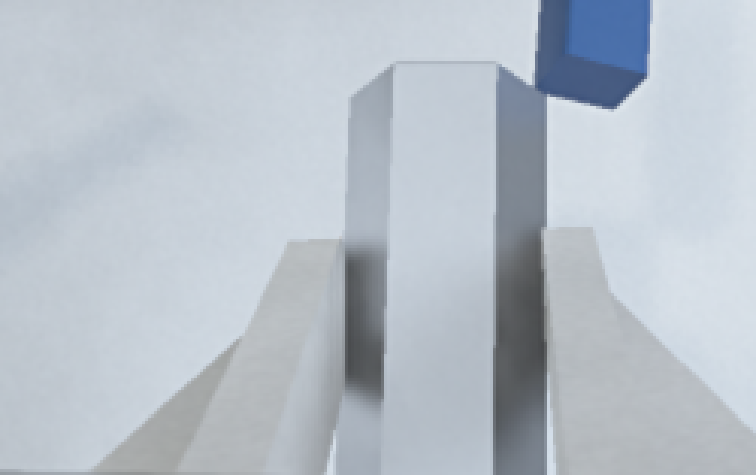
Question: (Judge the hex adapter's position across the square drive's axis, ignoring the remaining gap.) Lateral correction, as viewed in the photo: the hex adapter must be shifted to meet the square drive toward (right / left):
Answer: Right

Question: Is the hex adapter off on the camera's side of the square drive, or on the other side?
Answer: the other side

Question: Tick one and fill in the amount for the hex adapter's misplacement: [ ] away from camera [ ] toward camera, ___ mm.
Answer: Away from camera, 1.8 mm

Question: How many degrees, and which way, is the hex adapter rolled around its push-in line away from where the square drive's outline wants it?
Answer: 22° counterclockwise.

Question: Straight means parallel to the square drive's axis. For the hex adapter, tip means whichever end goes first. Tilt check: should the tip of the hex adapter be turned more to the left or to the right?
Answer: right

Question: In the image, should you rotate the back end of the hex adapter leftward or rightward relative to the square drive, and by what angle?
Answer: Leftward, 4°

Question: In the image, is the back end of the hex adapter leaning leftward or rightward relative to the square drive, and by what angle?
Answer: Rightward, 4°

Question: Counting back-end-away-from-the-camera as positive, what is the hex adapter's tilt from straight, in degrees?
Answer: 3 degrees

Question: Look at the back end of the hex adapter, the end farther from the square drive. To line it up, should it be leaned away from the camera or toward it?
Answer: Toward it
